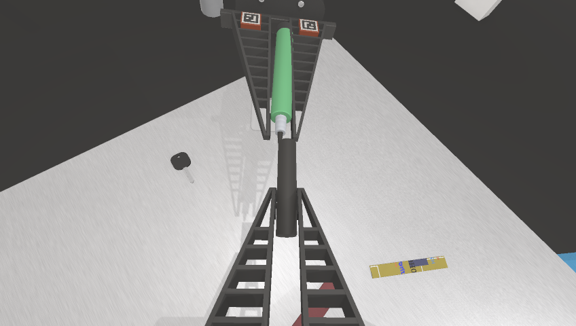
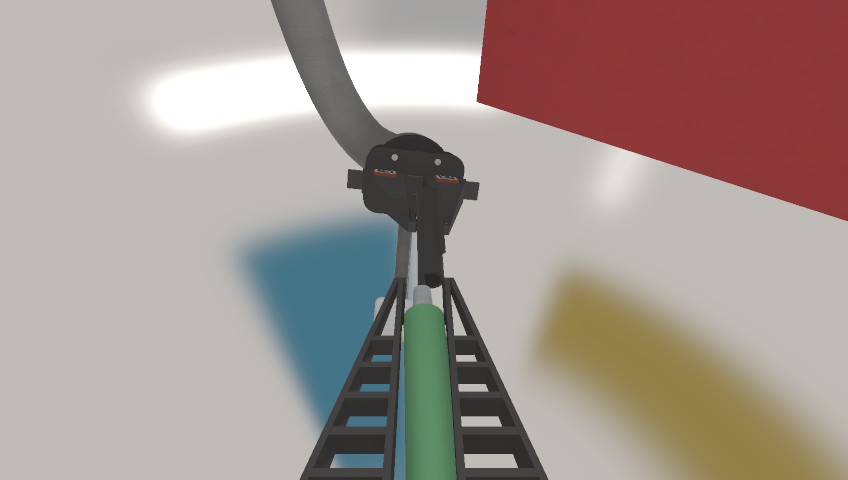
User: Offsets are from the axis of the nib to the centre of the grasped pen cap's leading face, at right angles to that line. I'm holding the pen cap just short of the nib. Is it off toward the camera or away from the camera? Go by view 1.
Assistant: It's off toward the camera.
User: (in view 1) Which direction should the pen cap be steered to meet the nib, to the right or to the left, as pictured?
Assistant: It should be steered to the left.
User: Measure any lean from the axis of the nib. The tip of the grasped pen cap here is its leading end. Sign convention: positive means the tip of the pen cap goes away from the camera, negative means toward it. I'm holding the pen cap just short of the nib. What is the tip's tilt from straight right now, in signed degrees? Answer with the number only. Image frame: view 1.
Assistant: -6.7
